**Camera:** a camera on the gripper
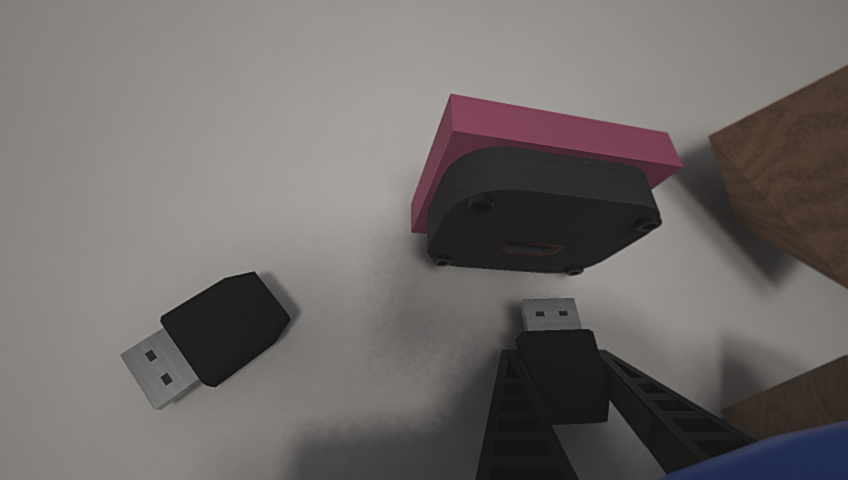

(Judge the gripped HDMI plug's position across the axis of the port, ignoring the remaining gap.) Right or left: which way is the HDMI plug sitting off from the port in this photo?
right

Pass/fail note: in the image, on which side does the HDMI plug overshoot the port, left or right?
Right

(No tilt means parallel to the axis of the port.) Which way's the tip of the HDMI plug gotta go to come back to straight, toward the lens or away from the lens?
Toward

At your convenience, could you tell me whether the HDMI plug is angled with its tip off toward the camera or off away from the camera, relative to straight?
Away

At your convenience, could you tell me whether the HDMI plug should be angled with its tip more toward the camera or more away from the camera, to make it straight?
Toward

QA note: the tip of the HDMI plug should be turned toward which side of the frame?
Right

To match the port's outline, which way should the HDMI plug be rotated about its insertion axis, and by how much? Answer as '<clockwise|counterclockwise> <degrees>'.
clockwise 13

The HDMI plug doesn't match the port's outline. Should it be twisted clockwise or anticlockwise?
clockwise

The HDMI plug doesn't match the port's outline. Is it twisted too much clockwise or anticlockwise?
anticlockwise

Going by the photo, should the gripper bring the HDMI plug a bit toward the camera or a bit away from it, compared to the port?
A bit toward the camera, 10 mm.

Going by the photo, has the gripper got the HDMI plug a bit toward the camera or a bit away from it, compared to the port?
A bit away from the camera, 10 mm.
